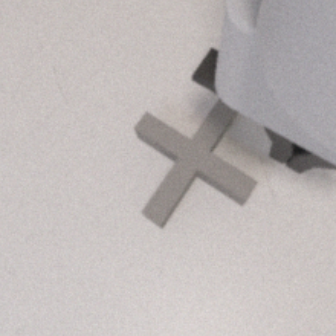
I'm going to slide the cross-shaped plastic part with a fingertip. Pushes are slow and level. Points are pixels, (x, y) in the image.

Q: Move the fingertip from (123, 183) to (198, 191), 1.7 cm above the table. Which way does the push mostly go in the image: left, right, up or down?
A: right

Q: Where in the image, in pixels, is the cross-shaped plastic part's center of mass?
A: (193, 158)

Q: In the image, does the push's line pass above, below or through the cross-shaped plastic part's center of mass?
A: Below it

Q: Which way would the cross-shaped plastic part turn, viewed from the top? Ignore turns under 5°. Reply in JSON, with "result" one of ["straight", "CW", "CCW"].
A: {"result": "CCW"}
